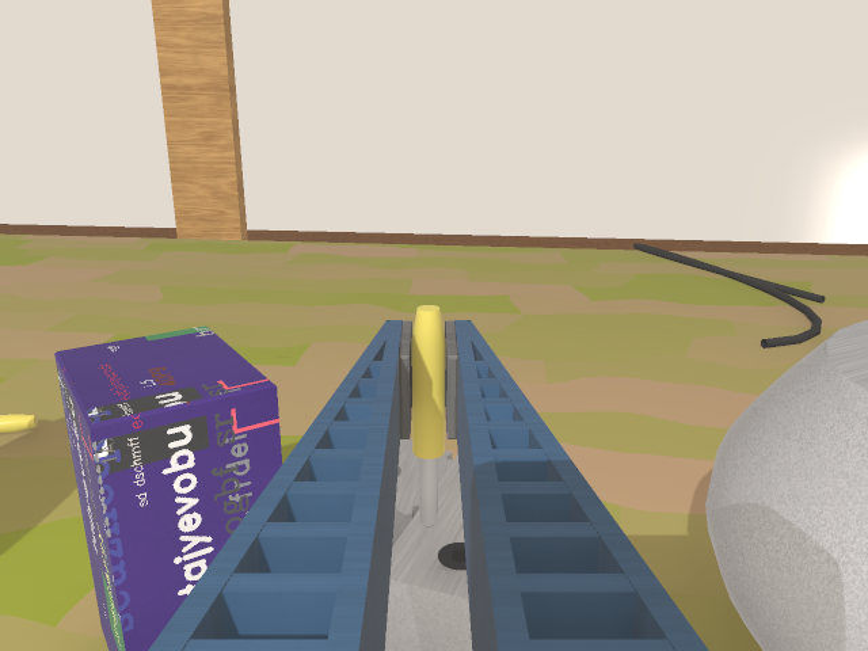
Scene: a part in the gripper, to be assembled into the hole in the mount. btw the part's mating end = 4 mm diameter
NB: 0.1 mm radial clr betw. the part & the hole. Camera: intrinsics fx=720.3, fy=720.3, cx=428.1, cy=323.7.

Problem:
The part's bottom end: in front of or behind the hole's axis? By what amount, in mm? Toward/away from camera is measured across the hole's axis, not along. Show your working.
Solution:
Leading end at (428, 523), hole at (460, 556)
Gap along the axis ≈ 1.7 mm
Pushed straight in, it lands at (428, 529)
Its miss has a component of 25.9 px away from the viewer
Scale that way ≈ 2.74 px/mm
Offset = 25.9 / 2.74 = 9.5 mm
Answer: behind, 9.5 mm

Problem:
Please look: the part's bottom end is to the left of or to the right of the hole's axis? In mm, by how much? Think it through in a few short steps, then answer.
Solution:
Leading end at (428, 523), hole at (460, 556)
Gap along the axis ≈ 1.7 mm
Pushed straight in, it lands at (428, 529)
Its miss has a component of 31.7 px to the left
Scale that way ≈ 4.57 px/mm
Offset = 31.7 / 4.57 = 6.9 mm
Answer: left, 6.9 mm

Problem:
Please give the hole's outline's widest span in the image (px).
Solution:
20 px

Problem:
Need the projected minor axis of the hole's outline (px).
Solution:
12 px

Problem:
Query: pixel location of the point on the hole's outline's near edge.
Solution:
(460, 562)

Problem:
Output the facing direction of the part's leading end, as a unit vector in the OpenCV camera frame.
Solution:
[0.00, 0.95, 0.31]

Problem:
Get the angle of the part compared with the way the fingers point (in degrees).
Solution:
90°

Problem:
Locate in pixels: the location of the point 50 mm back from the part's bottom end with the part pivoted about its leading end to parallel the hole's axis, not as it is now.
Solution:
(428, 310)

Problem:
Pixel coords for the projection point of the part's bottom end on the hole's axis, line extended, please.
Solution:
(460, 549)
